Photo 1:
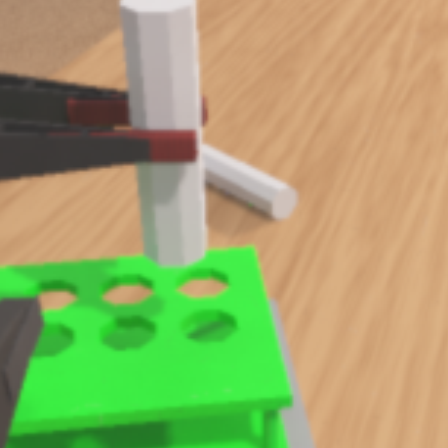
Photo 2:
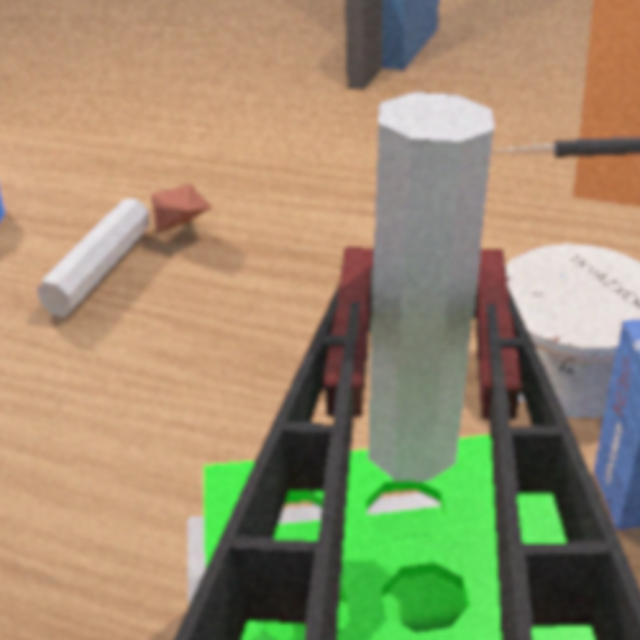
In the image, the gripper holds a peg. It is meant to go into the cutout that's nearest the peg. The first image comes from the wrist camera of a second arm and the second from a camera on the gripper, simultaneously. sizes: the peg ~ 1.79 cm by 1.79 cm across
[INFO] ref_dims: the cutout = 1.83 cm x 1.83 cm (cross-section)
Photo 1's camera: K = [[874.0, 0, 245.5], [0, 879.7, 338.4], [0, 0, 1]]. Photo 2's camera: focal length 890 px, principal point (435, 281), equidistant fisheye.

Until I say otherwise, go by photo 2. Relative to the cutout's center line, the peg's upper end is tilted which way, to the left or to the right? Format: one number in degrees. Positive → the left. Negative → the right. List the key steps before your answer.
Tip at (412, 448)
50 mm back along its center line: (427, 240)
If it were straight, that would be at (413, 242)
The difference has a component of 13.4 px to the right
At about 5.83 px/mm, that's 13.4 / 5.83 = 2.3 mm
Its upper end leans asin(2.3 / 50) = 3° that way, so its tip points to the left
=> -3
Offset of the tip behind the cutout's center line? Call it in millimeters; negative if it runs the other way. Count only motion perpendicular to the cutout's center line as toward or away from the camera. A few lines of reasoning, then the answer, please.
Photo 2: tip at (412, 448), cutout at (405, 507)
Photo 1: tip at (175, 249), cutout at (208, 325)
Let g be the gap along the axis, d the offset away from photo 2's camera, and s the offset to the right in photo 2
s ≈ 1.4 mm
In photo 2 it looks 12.2 mm out along the axis: 0.65 g + 0.76 d = 12.2
In photo 1 it looks 23.2 mm out along the axis: 0.82 g - 0.06 d - 0.57 s = 23.2
Solving: g = 28.6 mm, d = -8.4 mm
=> -8.4
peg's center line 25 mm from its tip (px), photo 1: (170, 174)
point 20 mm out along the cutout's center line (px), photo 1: (205, 272)
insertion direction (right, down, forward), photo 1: [0.02, 0.81, 0.59]
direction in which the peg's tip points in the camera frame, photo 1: [0.01, 0.78, 0.63]
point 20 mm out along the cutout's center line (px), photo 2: (405, 448)
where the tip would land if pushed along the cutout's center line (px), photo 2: (412, 536)
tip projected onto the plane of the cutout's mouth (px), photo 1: (181, 327)
